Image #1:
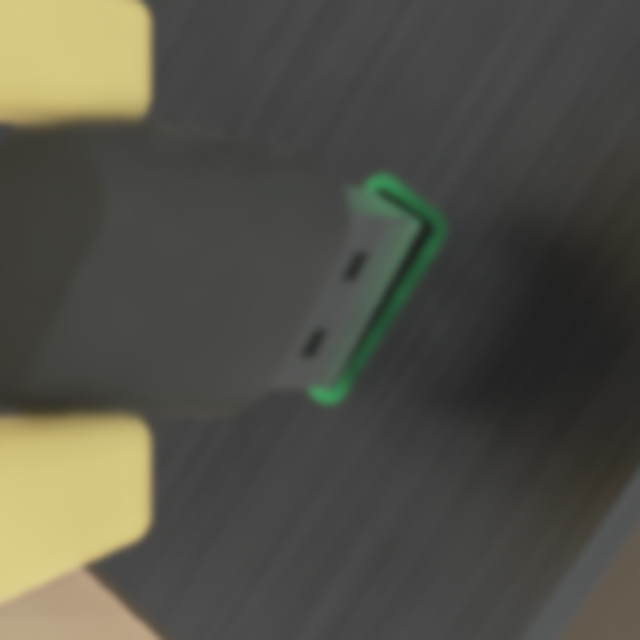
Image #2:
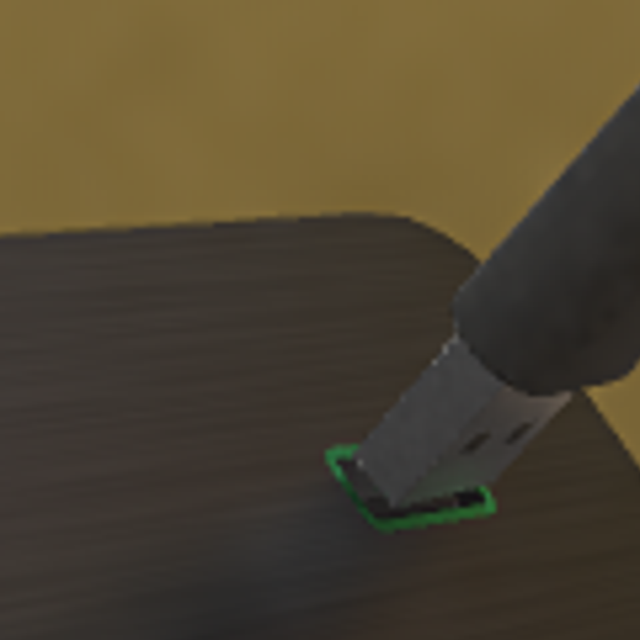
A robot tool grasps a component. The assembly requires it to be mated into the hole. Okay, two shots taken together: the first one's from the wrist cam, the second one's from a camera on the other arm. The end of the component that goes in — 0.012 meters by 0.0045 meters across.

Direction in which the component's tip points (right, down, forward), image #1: [0.57, 0.03, 0.82]
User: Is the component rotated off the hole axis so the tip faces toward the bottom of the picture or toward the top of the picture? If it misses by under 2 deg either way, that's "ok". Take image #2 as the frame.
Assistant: Down
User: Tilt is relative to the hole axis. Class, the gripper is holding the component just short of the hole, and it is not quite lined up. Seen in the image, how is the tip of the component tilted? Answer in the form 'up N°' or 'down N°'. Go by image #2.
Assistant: down 3°
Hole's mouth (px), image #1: (355,289)
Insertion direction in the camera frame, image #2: [-0.59, 0.67, 0.46]
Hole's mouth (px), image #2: (411,482)
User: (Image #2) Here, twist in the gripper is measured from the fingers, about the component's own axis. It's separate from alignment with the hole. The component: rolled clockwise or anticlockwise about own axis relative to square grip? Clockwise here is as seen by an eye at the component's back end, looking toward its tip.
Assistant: Clockwise
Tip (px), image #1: (349,289)
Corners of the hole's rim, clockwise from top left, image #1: (379,184), (438,227), (331,394), (276,349)
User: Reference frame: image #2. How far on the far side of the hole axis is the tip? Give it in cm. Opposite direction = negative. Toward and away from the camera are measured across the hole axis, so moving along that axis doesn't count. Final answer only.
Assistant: 0.01
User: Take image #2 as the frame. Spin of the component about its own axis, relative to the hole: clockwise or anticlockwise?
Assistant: Anticlockwise
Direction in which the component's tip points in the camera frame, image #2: [-0.56, 0.71, 0.42]
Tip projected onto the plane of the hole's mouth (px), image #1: (356,290)
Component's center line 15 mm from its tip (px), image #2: (565,309)
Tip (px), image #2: (420,471)
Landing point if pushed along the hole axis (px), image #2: (411,480)
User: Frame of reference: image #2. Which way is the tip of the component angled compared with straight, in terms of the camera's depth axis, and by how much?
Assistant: Toward the camera, 2°
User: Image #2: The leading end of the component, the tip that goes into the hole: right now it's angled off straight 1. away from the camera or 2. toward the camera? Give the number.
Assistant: 2
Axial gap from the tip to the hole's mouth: 0.10 cm
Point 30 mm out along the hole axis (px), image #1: (76,239)
